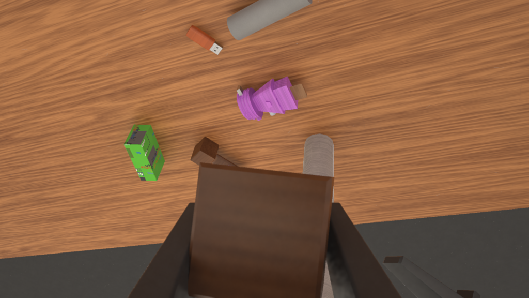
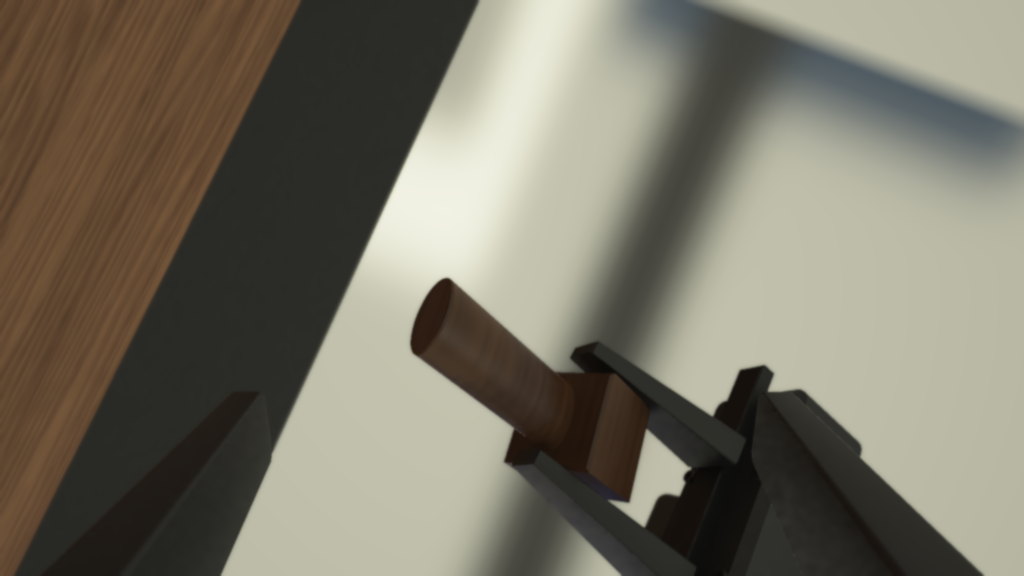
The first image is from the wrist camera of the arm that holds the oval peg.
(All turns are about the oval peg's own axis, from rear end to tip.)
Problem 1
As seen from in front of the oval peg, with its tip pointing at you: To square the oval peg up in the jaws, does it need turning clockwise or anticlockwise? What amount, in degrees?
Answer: 6 deg clockwise
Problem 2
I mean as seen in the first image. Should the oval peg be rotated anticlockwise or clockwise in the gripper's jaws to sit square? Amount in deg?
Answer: 6 deg anticlockwise
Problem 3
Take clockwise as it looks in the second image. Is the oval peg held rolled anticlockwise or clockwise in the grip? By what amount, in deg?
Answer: 6 deg anticlockwise
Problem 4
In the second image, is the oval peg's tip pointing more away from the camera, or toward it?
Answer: toward
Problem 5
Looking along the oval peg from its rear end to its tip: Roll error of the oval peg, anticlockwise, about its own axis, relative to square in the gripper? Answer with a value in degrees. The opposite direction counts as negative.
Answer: -6
